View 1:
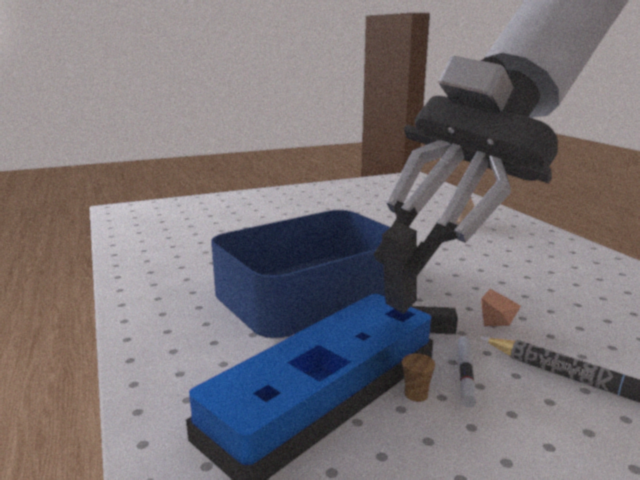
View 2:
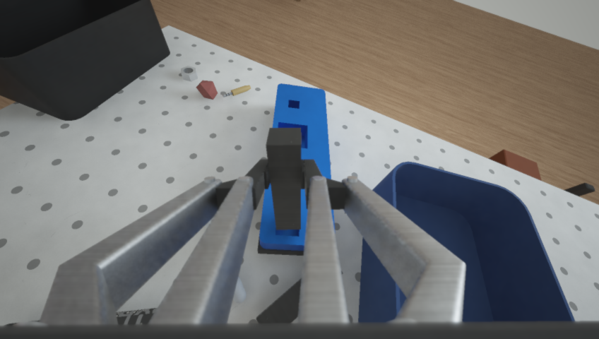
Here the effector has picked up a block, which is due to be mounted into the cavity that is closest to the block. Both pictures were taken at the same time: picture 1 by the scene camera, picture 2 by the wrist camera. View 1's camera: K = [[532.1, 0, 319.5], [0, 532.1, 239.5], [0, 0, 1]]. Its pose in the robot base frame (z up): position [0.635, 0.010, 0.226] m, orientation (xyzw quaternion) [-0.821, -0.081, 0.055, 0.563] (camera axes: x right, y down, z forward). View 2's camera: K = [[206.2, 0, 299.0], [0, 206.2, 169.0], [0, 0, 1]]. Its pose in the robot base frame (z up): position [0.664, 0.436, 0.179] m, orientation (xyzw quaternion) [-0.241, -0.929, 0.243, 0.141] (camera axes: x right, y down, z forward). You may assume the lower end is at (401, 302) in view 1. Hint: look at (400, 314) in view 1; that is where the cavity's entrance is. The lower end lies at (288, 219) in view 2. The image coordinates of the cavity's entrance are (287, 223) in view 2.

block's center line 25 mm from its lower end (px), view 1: (400, 280)
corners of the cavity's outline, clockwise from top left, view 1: (383, 314), (397, 306), (416, 314), (402, 322)
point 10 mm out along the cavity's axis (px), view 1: (400, 303)
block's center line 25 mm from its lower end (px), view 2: (287, 197)
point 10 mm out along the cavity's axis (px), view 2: (289, 220)
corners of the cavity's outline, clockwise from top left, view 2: (277, 211), (299, 213), (299, 236), (275, 235)
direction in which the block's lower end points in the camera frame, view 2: [0.00, 0.77, 0.64]
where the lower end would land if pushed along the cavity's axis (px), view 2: (287, 223)
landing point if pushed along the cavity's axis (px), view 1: (400, 314)
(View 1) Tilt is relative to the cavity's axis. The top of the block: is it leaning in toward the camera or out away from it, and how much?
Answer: In toward the camera, 20 degrees
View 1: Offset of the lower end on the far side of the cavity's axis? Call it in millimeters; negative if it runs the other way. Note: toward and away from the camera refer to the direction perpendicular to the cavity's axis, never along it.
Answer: -0.2
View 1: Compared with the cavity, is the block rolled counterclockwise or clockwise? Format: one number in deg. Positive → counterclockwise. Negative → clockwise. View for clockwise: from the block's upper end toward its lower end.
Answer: 0
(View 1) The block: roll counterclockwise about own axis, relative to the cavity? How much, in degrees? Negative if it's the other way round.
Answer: 0
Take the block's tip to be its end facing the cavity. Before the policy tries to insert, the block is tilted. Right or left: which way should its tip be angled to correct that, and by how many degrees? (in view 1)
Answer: Left, 3 degrees
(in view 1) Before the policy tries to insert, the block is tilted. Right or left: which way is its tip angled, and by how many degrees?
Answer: Right, 3 degrees
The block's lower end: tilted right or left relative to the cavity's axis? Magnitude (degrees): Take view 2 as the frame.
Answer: 13° right
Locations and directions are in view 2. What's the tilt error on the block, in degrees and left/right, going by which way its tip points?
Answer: 13° right
